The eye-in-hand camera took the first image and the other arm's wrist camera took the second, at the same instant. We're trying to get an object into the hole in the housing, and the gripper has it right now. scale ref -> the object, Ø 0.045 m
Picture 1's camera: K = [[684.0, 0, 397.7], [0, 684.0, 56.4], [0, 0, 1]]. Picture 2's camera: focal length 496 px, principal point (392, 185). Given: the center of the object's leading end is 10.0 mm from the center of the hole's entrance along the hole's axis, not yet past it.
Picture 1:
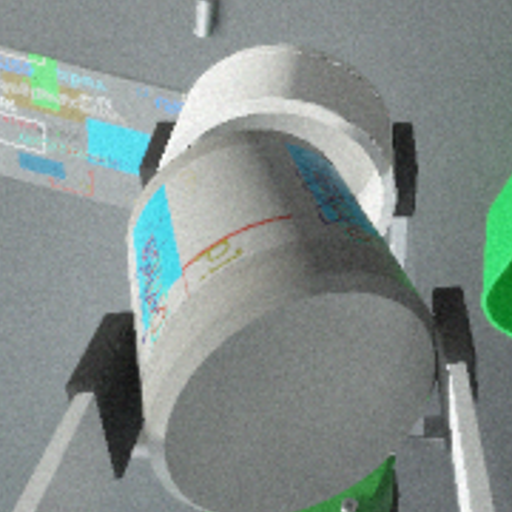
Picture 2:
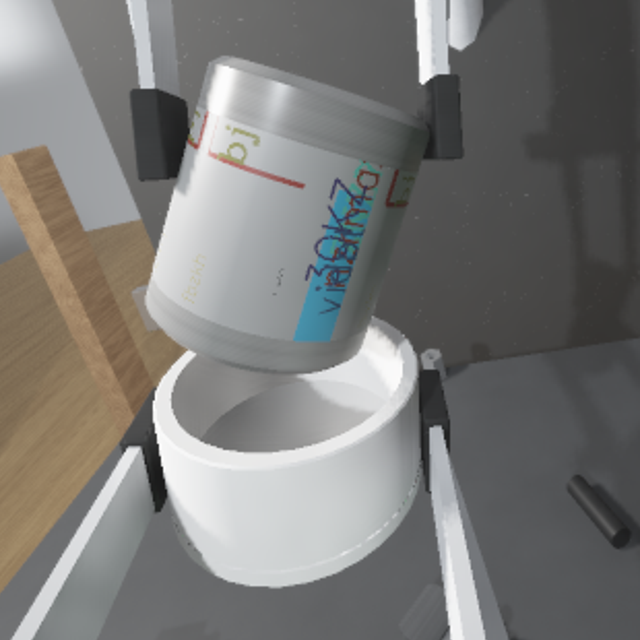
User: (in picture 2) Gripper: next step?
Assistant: Tilt the object's rear end 21° left and 2° to the near side, pivoting on its leading end. Shift the object 5.6 mm right and 4.0 mm to the near side. Then push it straight in.
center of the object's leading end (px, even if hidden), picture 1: (241, 222)
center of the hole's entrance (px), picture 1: (277, 200)
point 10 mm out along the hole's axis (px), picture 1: (273, 231)
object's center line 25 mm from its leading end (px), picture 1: (269, 298)
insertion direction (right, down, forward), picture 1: [-0.05, -0.48, 0.88]
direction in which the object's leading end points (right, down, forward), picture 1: [-0.40, -0.34, 0.85]
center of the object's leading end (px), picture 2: (258, 320)
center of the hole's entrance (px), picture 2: (291, 367)
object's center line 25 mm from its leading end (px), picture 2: (291, 208)
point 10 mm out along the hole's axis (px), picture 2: (287, 325)
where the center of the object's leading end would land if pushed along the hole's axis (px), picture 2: (263, 362)
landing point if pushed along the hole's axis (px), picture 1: (248, 191)
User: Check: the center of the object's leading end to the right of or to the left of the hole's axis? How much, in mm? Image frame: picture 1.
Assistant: 6.8 mm left
